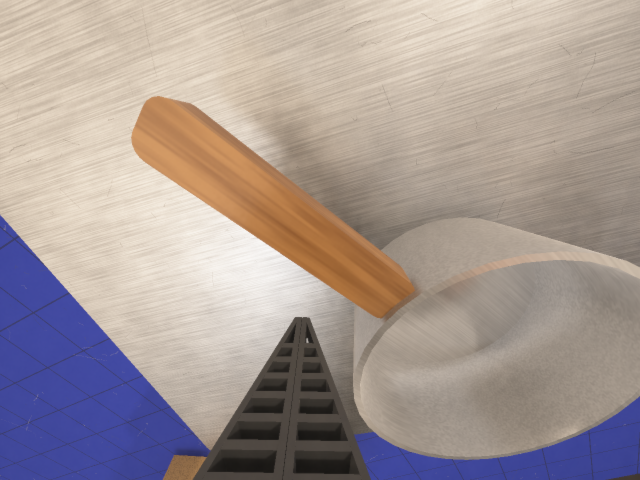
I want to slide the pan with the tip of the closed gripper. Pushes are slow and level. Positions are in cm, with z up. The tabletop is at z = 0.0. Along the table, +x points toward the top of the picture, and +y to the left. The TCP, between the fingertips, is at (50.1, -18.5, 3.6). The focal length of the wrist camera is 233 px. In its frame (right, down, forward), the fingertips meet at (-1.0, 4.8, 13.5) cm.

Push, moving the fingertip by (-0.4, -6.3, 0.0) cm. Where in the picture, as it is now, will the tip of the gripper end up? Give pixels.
(410, 330)

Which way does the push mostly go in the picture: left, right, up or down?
right

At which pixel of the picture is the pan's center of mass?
(452, 318)

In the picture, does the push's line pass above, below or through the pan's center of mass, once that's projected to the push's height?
Through it

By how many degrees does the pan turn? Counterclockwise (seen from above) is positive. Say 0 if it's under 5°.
0

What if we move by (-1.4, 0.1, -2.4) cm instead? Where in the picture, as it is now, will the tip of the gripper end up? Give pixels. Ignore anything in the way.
(303, 313)

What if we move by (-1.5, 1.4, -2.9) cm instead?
(286, 309)
